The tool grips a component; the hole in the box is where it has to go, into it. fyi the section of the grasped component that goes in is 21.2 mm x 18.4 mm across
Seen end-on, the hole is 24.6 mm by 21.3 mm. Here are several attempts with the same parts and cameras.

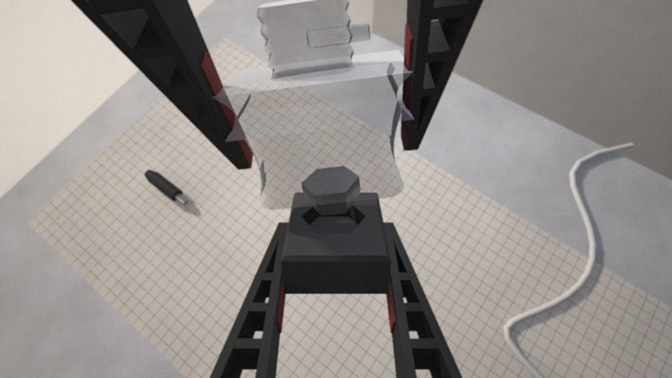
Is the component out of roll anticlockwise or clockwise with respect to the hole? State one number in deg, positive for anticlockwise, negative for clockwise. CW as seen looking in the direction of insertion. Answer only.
0

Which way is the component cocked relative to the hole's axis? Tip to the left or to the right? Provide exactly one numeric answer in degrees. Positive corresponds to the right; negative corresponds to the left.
7

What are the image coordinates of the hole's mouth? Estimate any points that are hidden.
[333, 216]

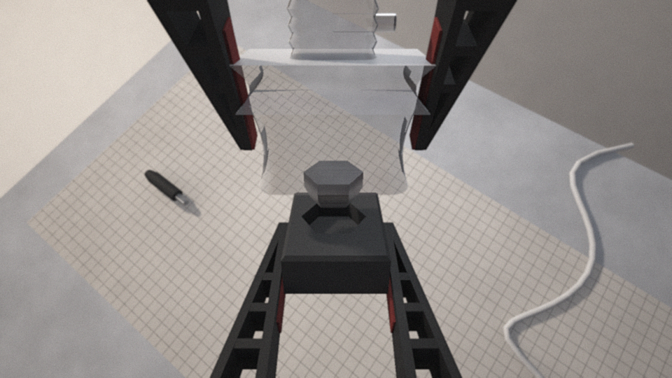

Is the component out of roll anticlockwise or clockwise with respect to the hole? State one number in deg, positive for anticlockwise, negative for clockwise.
0

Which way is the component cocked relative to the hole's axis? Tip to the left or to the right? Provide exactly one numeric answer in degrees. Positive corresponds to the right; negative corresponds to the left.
0

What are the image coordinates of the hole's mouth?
[333, 216]

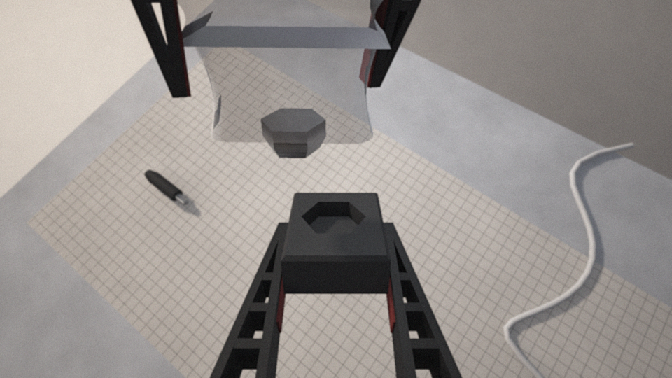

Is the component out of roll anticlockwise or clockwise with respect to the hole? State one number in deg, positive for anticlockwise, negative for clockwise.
-2

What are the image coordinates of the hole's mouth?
[333, 216]

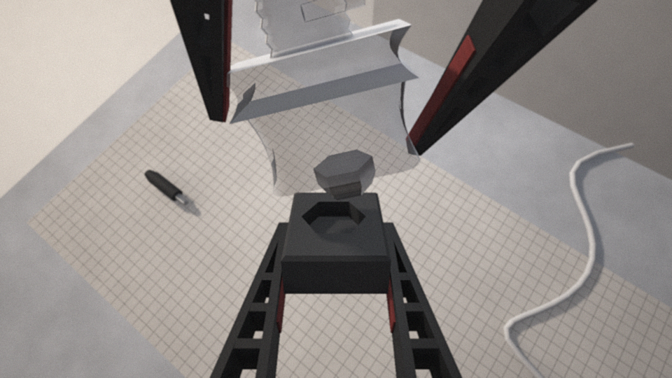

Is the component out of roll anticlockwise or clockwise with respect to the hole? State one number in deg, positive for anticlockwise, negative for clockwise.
-2

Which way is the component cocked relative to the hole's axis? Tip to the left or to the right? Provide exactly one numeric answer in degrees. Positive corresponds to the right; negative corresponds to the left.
14

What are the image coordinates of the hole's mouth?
[333, 216]
